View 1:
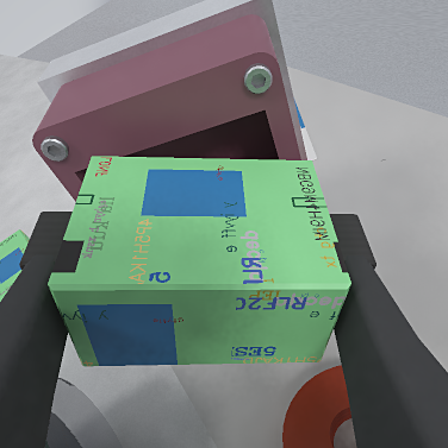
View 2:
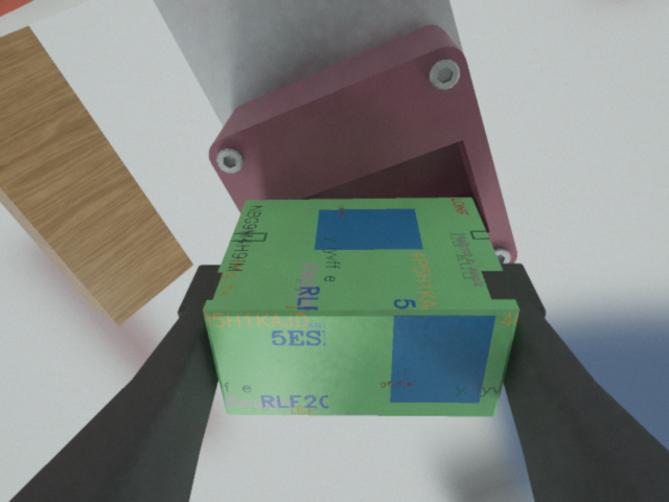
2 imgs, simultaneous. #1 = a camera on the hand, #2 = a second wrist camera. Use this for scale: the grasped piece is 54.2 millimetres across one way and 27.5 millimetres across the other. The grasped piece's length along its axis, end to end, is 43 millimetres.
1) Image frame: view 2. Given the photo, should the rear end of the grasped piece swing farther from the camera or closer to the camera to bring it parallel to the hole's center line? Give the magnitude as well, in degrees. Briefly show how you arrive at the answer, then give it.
If it were straight, the grasped piece would be seen about 33° from end-on
It's seen about 33° from end-on
Its rear end leans 33 - 33 = 0°
Answer: 0°
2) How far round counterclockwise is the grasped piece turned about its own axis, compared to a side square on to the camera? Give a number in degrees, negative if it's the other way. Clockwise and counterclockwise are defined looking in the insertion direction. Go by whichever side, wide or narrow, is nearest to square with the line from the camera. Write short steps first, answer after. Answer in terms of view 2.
Across its leading end, its midline runs from (256, 246) to (461, 244)
Square to the camera, that would run from (256, 246) to (461, 244)
So it's rolled about 0°
Answer: 0
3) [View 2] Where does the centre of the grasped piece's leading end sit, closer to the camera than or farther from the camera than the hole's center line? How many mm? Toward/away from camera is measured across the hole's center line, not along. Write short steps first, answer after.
View 2: leading end at (357, 245), hole at (377, 222)
View 1: leading end at (204, 201), hole at (186, 184)
Let g be the gap along the axis, d the offset away from view 2's camera, and s the offset to the right in view 2
s ≈ -5.3 mm
In view 2 it looks 5.4 mm out along the axis: 0.5 g + 0.86 d + 0.03 s = 5.4
In view 1 it looks 4.2 mm out along the axis: 0.58 g - 0.81 d + 0.1 s = 4.2
Solving: g = 9.5 mm, d = 1.0 mm
Answer: Farther, 1.0 mm
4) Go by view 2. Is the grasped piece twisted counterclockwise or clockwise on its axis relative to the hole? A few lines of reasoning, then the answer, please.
Across its leading end, its midline runs from (256, 246) to (461, 244)
Matched to the hole, that would run from (266, 275) to (458, 212)
So it's rolled about 21° clockwise
Answer: Clockwise
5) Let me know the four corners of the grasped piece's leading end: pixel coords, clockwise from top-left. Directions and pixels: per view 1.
(96, 157), (308, 161), (292, 236), (113, 235)
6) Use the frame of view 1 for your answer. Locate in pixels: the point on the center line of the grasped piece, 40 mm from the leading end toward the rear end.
(204, 320)
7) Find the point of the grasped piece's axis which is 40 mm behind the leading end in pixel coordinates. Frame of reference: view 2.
(359, 359)
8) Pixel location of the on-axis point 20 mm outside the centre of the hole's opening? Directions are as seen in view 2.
(380, 264)
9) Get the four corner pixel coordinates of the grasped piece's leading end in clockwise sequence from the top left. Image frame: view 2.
(249, 201), (467, 198), (456, 285), (261, 286)
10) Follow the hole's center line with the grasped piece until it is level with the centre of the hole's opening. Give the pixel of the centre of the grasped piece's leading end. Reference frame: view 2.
(357, 226)
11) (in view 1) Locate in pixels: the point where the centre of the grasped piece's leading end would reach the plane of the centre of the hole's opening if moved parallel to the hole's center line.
(204, 180)
